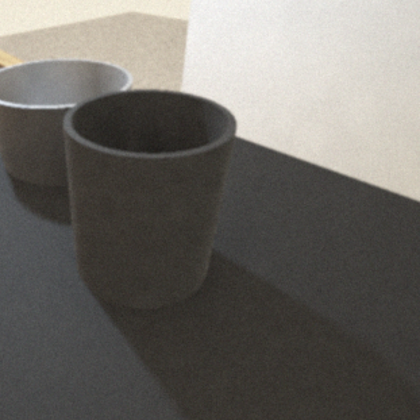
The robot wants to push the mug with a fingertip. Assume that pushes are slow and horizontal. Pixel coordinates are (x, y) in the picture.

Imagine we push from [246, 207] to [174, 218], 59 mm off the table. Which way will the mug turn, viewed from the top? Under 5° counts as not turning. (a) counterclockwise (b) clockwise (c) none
b

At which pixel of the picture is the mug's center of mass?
[141, 201]

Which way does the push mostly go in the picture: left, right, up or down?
left
